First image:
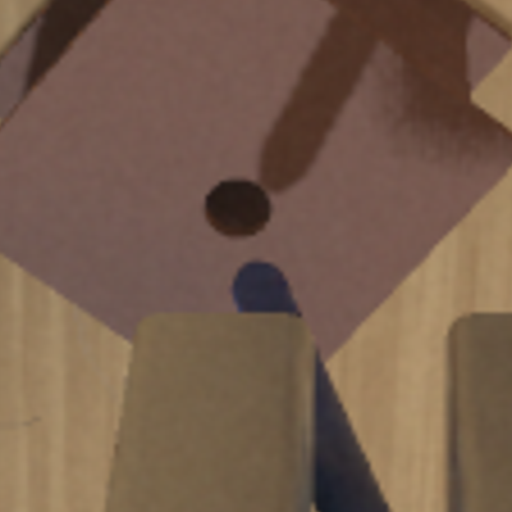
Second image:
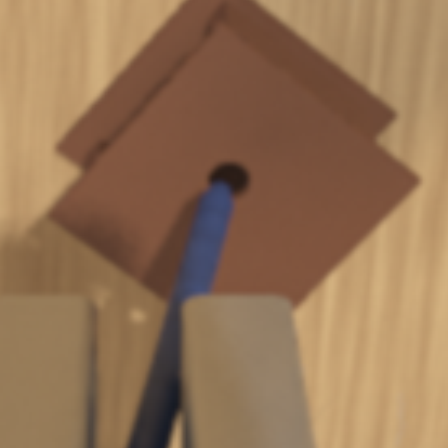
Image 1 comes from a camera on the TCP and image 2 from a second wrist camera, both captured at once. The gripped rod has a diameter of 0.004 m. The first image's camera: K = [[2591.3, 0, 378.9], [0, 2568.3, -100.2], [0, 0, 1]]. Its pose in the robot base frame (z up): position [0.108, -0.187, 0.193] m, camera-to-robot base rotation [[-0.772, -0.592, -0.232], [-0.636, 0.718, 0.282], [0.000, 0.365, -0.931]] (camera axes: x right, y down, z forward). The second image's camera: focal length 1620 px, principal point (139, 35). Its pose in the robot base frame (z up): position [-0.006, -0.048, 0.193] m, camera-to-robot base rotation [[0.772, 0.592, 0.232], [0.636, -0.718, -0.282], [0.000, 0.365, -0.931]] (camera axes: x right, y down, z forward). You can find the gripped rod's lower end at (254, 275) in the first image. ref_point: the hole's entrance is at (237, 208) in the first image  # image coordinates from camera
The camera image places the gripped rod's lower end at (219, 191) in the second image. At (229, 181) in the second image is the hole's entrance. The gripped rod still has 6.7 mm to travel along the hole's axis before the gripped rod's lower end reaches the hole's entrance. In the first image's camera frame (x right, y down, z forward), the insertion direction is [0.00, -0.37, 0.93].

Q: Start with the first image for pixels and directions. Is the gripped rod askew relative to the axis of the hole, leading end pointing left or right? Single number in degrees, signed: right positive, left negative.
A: -10.6

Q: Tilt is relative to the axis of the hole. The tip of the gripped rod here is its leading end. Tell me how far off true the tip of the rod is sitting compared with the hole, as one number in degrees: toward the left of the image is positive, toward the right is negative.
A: 10.6°

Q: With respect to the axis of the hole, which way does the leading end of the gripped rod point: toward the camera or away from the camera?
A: away

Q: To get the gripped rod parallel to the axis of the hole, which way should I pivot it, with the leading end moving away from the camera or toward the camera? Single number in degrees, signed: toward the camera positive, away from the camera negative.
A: +9.2

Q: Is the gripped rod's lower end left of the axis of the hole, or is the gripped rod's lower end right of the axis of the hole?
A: right

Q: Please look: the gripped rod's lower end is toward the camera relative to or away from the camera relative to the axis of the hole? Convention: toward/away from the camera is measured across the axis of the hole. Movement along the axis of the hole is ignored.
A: away
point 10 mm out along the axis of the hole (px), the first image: (230, 274)
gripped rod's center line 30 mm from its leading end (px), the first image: (328, 451)
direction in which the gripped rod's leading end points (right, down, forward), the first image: [-0.20, -0.23, 0.95]
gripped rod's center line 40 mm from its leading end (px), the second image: (152, 433)
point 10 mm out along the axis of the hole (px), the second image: (233, 220)
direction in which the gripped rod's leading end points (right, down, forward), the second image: [0.20, -0.48, 0.85]
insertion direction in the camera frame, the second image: [0.00, -0.37, 0.93]
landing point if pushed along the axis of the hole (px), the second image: (216, 166)
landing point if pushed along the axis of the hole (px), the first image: (258, 231)
